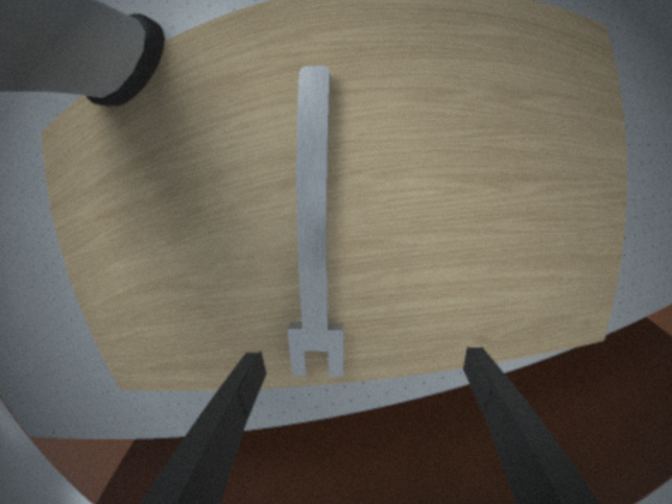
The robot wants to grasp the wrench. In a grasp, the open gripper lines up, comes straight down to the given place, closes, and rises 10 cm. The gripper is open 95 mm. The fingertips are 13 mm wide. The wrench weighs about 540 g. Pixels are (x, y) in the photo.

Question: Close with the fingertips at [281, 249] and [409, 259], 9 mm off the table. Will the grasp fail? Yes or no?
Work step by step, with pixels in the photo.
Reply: Way in: clear.
The fingers overlap it by 4 mm from their tips.
Width at the pads: 20 mm
Once gripped, the pads press on it head-on.
Weight: about 540 g
Center of mass: [313, 248], 2 mm horizontally from the middle of where it's gripped
The pads can hold that.
Answer: No
